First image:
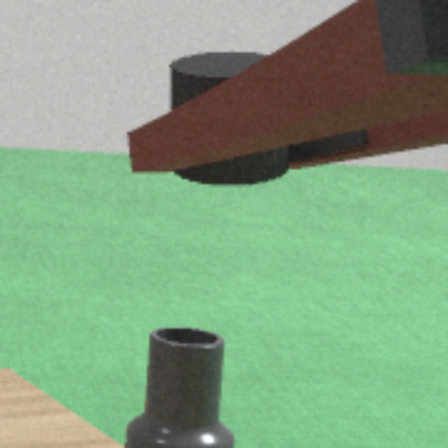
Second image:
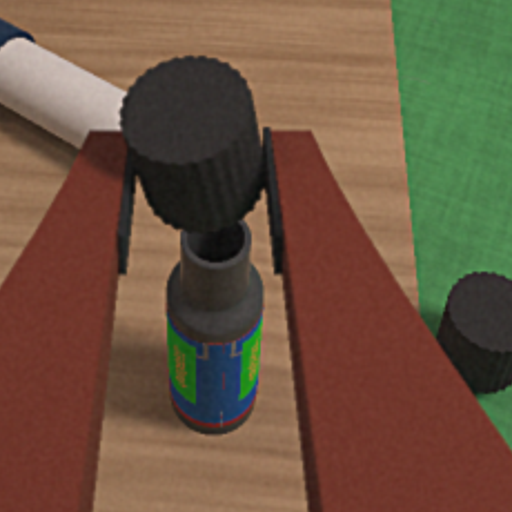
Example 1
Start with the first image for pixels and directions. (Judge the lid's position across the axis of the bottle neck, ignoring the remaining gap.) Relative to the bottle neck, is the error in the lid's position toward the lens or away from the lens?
Toward the lens
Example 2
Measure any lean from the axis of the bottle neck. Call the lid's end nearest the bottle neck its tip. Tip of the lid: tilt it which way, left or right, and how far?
4.7° to the left
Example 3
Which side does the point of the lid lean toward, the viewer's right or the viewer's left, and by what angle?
The viewer's right, 4.7°
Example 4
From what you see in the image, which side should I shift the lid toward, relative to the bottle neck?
The left
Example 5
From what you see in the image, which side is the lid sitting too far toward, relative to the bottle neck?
The right
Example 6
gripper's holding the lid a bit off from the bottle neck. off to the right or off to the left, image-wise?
to the right
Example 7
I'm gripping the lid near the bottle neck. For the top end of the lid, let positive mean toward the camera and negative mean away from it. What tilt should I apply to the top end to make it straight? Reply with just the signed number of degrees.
-8.9
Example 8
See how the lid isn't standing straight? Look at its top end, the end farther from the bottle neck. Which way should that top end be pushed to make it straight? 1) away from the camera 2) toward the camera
1
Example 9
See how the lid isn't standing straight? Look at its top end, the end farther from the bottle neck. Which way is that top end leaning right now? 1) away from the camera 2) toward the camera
2
